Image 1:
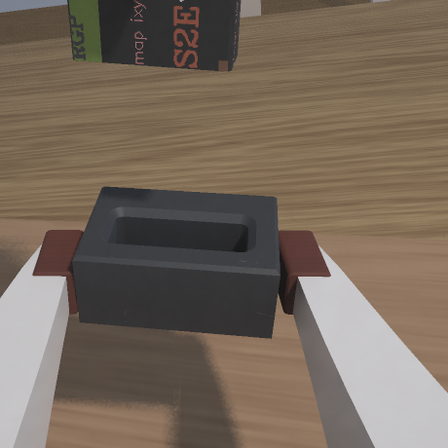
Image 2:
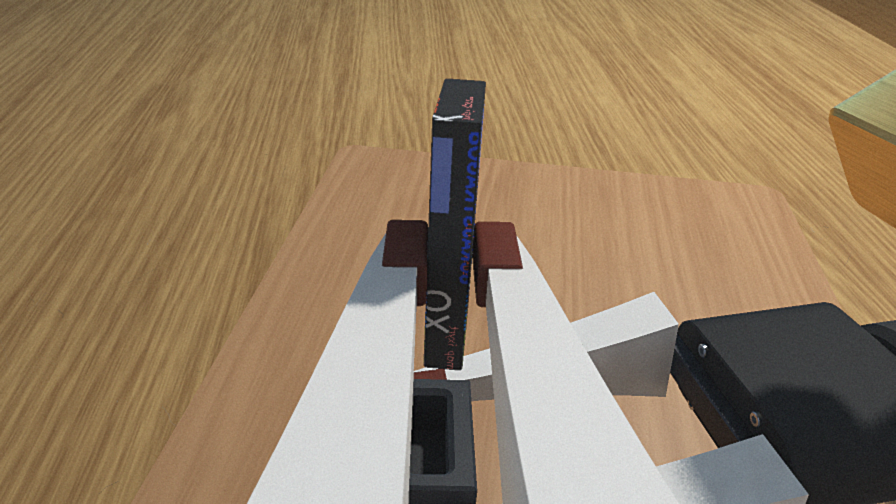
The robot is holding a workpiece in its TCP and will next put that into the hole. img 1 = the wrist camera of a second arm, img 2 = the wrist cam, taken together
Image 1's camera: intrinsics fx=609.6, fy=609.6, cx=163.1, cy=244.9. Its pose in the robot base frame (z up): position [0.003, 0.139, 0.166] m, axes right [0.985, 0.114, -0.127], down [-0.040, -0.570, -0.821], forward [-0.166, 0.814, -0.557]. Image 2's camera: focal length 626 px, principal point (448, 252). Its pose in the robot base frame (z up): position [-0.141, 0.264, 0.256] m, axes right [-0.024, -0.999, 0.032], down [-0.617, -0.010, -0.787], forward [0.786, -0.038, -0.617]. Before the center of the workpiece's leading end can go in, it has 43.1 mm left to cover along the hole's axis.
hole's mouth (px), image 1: (179, 228)
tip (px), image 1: (155, 57)
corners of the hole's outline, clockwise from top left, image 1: (116, 210), (249, 218), (248, 248), (106, 238)
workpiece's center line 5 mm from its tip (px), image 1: (155, 31)
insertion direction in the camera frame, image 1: [0.01, 0.81, 0.59]
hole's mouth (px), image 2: (429, 428)
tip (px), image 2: (447, 332)
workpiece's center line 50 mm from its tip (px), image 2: (457, 167)
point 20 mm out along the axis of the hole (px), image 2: (431, 381)
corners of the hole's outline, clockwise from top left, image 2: (411, 391), (447, 392), (449, 470), (407, 469)
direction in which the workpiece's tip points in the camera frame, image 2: [-0.05, 0.86, 0.51]
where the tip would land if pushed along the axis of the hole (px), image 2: (441, 439)
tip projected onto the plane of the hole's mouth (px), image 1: (158, 236)

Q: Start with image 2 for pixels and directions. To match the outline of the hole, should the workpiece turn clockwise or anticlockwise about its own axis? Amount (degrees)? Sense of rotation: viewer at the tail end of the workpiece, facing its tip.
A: anticlockwise, 6°

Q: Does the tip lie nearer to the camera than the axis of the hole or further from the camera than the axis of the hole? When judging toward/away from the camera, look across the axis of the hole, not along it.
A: nearer

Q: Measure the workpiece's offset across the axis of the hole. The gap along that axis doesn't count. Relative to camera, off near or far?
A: Near

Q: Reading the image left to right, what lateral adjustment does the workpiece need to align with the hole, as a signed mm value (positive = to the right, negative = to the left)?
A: -4.0 mm

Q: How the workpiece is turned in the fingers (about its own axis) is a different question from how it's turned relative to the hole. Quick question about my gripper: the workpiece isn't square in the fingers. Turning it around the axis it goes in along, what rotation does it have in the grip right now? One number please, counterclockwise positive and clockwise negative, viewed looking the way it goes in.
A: -6°

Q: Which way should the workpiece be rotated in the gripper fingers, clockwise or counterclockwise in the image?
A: Counterclockwise

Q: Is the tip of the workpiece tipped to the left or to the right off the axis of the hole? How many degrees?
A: 0°

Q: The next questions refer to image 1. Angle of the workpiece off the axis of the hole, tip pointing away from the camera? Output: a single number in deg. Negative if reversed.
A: 0
